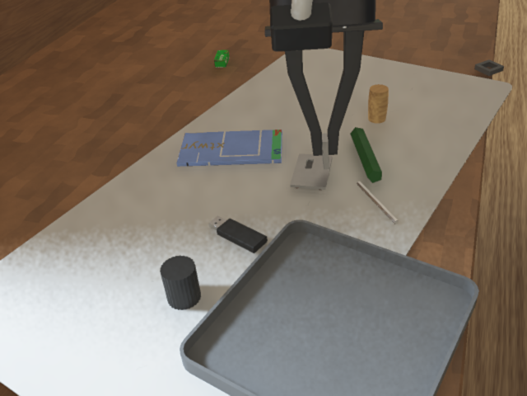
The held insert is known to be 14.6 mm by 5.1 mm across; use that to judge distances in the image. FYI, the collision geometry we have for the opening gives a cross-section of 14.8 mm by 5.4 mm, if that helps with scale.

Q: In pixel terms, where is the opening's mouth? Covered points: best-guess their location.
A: (309,163)
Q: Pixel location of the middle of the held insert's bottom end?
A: (325,164)
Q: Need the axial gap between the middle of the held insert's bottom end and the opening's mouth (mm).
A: 9.0
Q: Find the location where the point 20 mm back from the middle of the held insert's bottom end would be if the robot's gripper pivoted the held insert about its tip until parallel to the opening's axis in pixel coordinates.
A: (325,146)
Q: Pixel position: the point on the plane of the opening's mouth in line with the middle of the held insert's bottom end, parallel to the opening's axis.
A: (325,172)
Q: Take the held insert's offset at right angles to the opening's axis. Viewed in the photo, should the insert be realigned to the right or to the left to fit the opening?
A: Left
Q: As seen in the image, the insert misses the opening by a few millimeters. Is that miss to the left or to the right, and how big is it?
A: To the right, 15.8 mm
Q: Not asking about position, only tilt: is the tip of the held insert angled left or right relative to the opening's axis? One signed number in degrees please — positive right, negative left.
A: +2
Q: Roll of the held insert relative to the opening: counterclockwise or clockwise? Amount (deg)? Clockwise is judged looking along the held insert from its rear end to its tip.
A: Hard to tell from this view: probably between 3° clockwise and 25° counterclockwise. A closer look or another angle would help.
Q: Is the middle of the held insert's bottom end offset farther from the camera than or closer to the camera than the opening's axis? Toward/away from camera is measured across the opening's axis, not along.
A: Closer
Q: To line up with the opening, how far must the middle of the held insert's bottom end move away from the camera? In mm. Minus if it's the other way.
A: +15.3
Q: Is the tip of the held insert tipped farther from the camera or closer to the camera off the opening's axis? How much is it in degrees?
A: 0°
